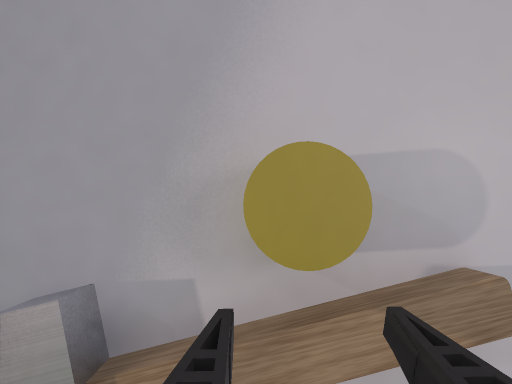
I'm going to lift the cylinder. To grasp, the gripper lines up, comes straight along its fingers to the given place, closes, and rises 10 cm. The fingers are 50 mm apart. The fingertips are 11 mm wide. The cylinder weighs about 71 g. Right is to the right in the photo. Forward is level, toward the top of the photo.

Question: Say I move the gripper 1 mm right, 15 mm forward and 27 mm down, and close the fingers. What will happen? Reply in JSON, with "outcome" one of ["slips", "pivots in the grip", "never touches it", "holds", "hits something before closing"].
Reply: {"outcome": "slips"}

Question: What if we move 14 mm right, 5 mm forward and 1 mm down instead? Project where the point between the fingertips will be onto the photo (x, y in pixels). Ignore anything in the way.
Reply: [349, 305]

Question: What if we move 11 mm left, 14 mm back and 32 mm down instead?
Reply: [268, 329]

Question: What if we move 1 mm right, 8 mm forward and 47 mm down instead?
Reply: [291, 270]

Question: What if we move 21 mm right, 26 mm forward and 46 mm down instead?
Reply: [331, 232]

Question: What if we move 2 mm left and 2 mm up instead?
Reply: [305, 323]

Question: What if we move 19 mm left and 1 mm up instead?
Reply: [252, 322]

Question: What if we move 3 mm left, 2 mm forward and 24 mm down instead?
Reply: [291, 297]

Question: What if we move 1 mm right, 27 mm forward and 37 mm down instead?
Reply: [295, 231]
